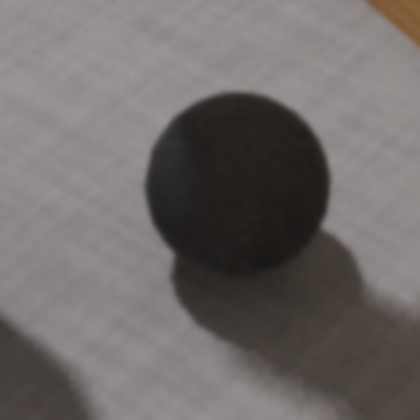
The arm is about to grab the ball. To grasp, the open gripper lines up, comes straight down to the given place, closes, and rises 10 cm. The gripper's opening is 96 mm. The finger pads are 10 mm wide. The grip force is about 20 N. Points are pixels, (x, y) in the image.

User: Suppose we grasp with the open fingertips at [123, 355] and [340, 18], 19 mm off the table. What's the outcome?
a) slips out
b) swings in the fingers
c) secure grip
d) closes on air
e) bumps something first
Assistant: c
